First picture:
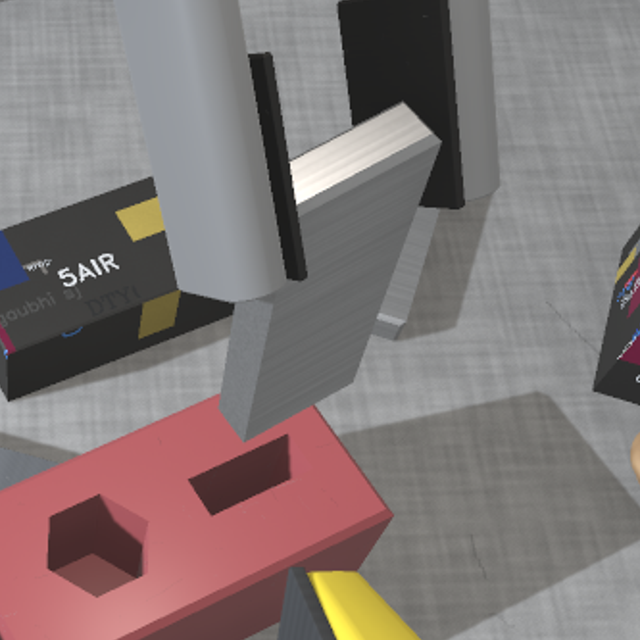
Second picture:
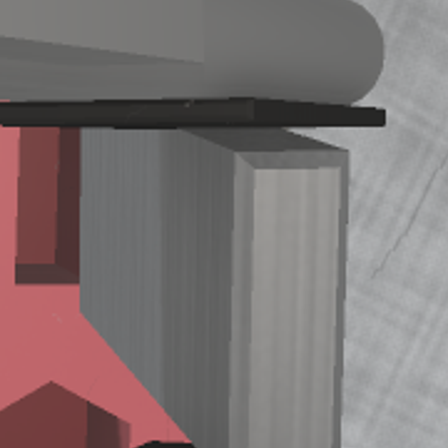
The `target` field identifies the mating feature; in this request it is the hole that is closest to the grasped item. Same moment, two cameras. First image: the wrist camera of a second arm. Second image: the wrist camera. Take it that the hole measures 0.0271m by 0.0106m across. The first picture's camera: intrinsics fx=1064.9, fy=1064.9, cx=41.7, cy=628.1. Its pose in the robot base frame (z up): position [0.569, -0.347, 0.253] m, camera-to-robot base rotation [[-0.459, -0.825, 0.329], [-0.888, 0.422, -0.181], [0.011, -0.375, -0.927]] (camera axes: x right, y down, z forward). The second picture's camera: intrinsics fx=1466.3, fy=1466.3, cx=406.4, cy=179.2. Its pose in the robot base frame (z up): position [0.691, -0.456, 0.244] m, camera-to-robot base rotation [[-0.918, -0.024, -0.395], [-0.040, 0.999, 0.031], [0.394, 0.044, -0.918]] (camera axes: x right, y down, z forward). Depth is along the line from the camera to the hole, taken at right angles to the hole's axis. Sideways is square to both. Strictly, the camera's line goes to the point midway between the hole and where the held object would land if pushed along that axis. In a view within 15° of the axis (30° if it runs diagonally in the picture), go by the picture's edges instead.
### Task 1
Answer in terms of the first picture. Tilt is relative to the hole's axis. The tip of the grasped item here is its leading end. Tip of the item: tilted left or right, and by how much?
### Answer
Right by 3°
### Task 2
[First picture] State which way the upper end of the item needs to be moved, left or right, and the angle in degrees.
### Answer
Right, 3 degrees
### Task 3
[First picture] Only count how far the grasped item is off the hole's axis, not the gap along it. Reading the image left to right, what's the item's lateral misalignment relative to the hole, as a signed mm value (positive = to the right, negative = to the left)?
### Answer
+1.1 mm
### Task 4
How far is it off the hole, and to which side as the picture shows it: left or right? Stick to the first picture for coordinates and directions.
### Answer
1.1 mm to the right
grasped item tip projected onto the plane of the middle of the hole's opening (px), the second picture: [68, 185]
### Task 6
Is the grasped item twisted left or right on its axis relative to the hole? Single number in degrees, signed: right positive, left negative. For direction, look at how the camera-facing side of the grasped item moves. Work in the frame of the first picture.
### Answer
2
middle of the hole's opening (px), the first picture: [250, 474]
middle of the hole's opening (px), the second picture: [57, 185]
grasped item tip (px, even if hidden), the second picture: [117, 198]
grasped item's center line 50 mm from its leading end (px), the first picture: [331, 224]
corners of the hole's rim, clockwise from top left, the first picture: [187, 479], [288, 433], [313, 468], [211, 516]
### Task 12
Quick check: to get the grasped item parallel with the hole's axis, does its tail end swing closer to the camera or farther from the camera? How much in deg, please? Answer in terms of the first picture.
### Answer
farther, 4°
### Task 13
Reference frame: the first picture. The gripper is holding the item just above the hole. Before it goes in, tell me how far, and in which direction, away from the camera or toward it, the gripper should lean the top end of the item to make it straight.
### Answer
4 degrees, away from the camera
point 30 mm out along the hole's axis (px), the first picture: [279, 398]
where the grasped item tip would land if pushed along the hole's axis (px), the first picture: [253, 479]
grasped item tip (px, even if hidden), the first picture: [284, 399]
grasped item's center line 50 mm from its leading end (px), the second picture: [239, 283]
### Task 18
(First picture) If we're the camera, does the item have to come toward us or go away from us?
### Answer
away from us
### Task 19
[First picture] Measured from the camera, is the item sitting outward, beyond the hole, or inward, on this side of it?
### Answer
Inward
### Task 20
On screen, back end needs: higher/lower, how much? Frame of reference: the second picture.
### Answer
Higher, 5°
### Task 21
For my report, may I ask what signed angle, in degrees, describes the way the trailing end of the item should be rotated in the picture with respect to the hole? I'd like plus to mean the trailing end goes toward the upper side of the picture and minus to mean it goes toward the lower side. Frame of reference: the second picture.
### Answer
+5°
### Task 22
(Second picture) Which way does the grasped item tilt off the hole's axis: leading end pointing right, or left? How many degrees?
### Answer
0°
